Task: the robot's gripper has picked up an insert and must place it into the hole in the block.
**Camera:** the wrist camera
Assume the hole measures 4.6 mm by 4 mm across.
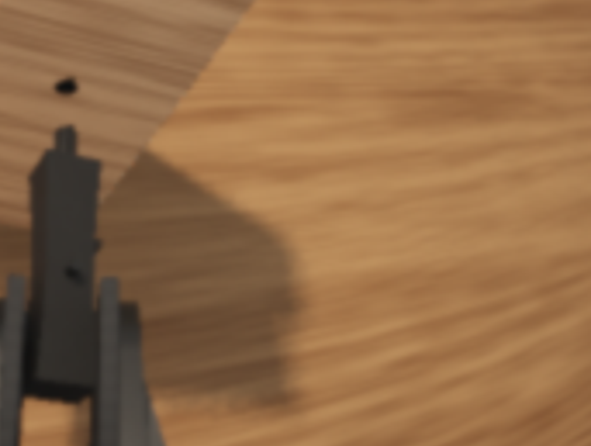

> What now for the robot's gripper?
It's lined up and straight, so slide it straight in.

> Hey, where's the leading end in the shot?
(65, 132)

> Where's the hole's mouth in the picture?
(66, 87)

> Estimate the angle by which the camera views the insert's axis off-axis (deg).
54

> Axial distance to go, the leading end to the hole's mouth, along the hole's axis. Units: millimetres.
9 mm

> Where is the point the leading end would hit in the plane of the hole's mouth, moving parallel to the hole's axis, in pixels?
(65, 87)

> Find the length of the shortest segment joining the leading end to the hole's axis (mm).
0
